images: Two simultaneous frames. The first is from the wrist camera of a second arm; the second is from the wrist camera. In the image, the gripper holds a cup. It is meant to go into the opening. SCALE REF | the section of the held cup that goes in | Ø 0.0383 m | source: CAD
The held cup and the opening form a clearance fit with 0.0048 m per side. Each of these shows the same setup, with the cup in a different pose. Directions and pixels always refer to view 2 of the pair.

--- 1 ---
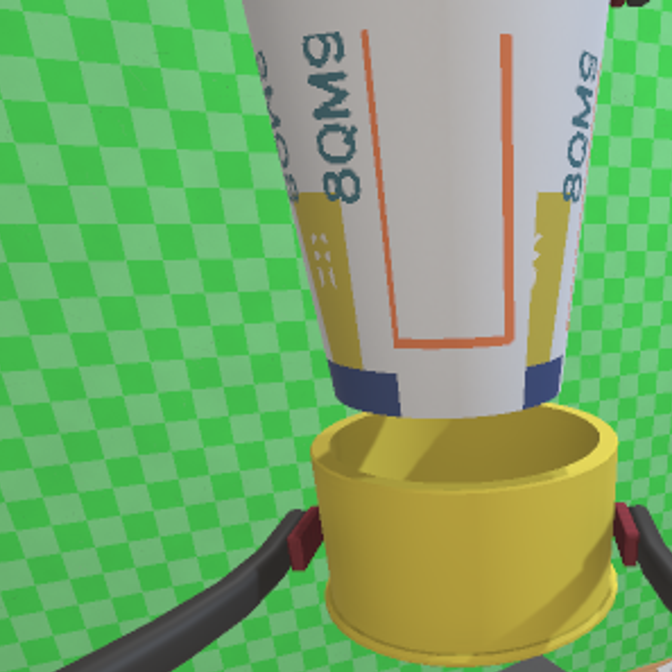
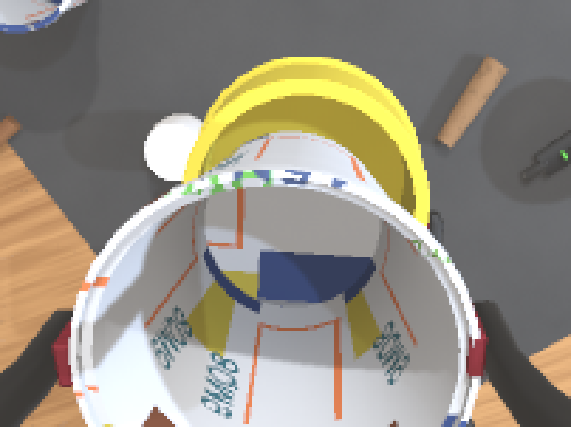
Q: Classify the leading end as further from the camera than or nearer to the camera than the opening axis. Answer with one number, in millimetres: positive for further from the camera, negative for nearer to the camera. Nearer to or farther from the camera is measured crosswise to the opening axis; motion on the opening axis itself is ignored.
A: 1.3
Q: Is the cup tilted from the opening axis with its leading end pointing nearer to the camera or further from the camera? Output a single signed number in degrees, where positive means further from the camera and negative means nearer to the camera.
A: 0
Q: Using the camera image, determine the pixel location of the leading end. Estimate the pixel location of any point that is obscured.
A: [292, 224]
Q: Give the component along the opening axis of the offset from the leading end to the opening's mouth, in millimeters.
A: 8.8

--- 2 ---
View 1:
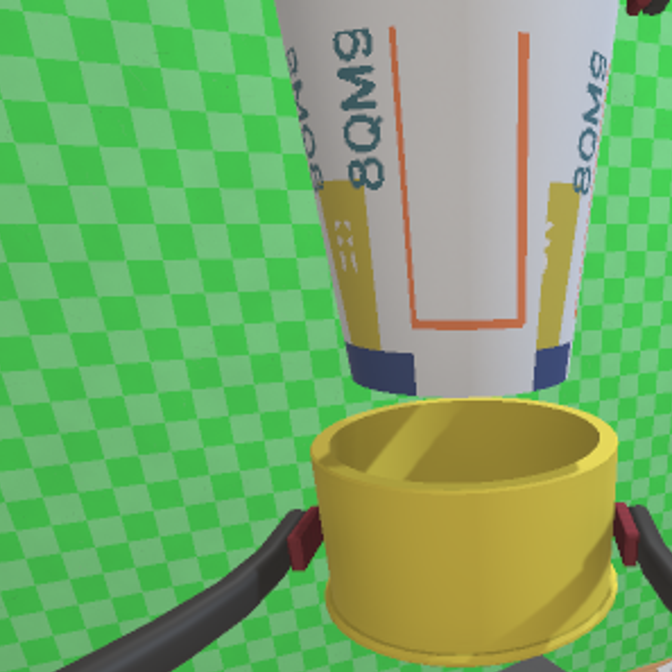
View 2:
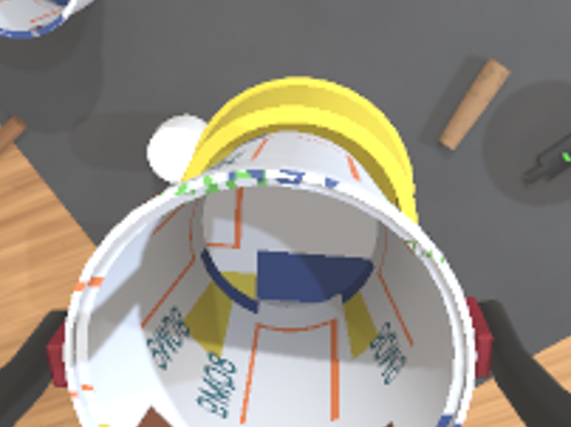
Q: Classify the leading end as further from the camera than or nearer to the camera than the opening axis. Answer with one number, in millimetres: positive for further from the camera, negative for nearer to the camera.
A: -4.6
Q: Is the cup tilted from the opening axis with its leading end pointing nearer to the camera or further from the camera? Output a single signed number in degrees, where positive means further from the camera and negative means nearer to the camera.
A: 1
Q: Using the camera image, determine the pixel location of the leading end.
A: [290, 225]
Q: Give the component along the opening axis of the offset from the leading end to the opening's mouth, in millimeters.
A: 9.9

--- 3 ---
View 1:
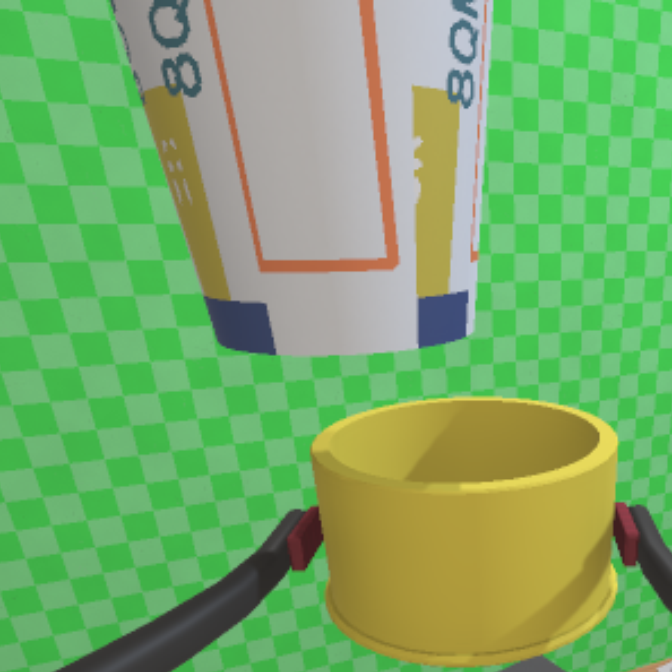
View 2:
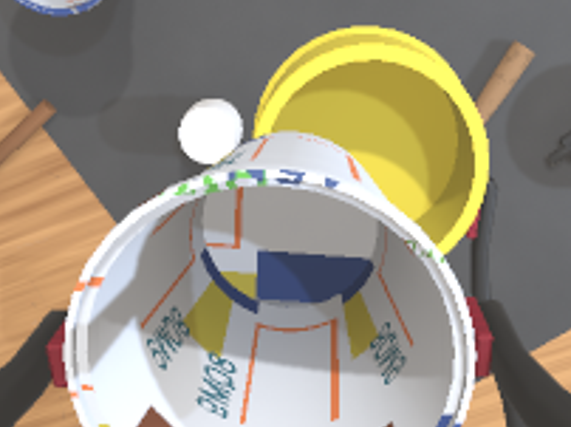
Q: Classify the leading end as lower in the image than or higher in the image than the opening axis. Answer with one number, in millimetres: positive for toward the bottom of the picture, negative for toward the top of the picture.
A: 6.8
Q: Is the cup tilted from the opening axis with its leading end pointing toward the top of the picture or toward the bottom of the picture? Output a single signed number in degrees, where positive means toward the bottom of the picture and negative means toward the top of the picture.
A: 0
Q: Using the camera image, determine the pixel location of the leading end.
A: [290, 225]
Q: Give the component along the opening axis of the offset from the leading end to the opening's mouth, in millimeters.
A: 19.2

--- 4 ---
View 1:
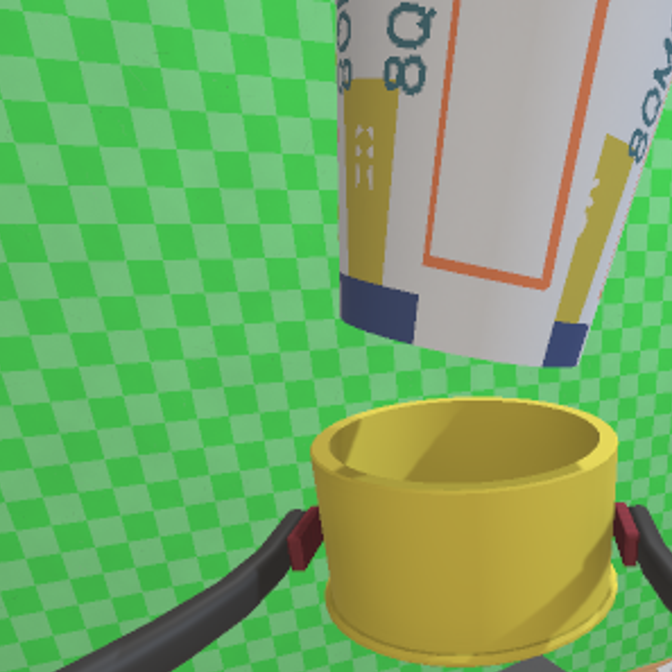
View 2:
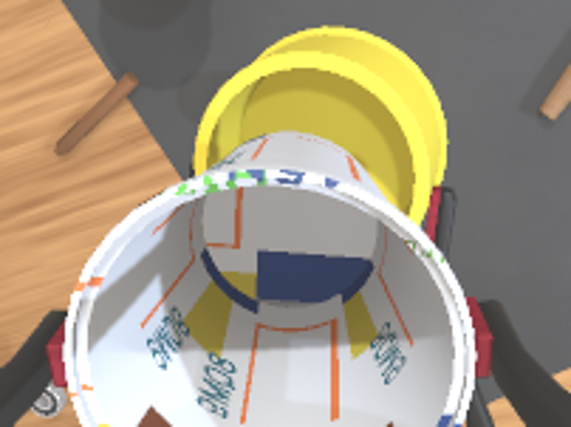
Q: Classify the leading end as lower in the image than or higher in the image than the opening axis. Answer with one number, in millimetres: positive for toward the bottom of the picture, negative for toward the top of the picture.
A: 4.8
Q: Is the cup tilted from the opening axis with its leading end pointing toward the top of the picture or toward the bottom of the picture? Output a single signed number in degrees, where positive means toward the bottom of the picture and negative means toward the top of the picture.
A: 3
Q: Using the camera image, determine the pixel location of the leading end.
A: [290, 225]
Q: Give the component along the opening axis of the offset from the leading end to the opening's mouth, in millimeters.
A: 17.4

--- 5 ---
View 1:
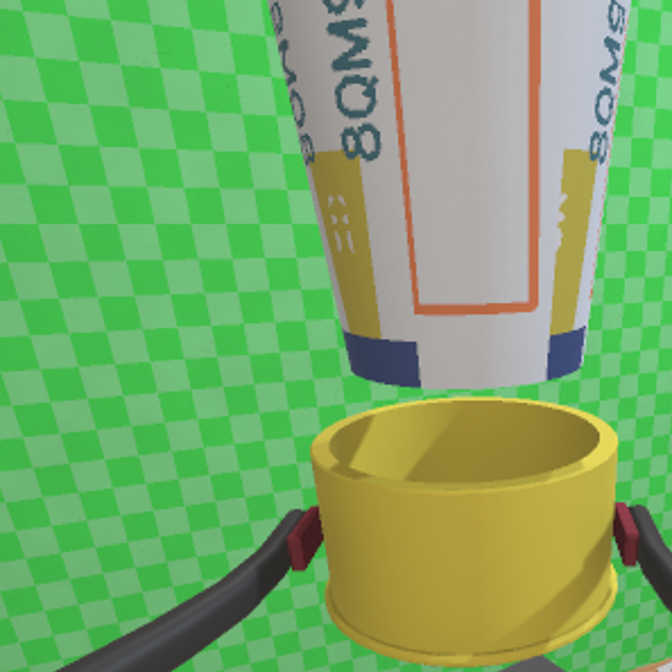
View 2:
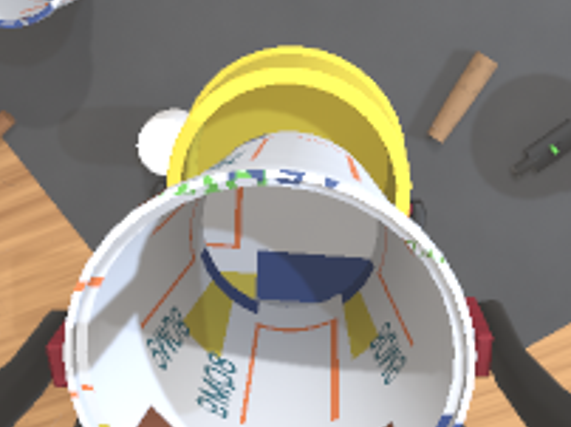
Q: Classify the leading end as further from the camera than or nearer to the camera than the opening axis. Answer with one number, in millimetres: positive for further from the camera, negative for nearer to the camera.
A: 2.6
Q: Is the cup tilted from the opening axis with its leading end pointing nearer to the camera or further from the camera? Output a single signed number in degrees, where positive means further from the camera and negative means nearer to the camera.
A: 0
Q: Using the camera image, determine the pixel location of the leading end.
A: [290, 225]
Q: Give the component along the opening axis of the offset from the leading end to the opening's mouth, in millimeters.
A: 13.4

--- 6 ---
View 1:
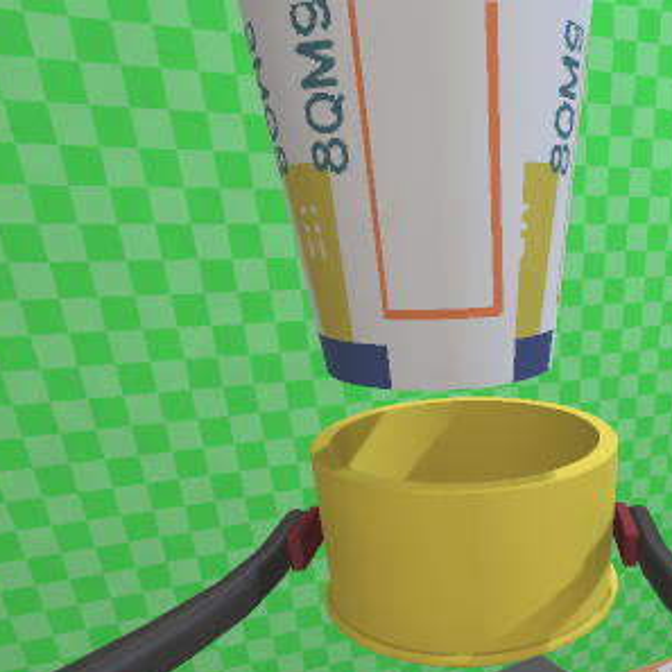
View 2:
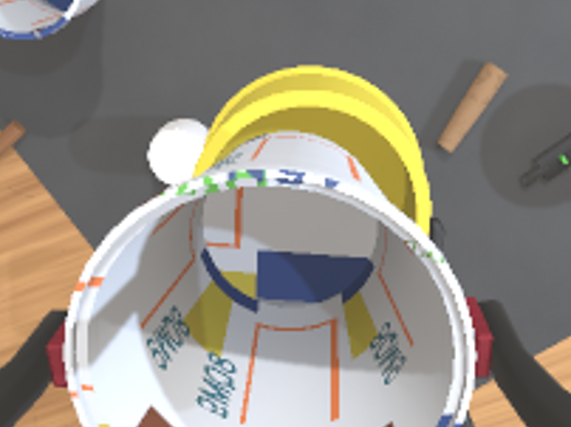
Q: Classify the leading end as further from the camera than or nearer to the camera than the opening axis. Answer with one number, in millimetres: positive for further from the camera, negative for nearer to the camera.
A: -1.3
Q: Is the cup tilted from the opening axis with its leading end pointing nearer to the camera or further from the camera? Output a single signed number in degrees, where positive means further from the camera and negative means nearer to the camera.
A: 0
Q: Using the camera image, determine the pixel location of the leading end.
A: [290, 224]
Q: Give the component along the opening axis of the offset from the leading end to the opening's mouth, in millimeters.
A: 12.3
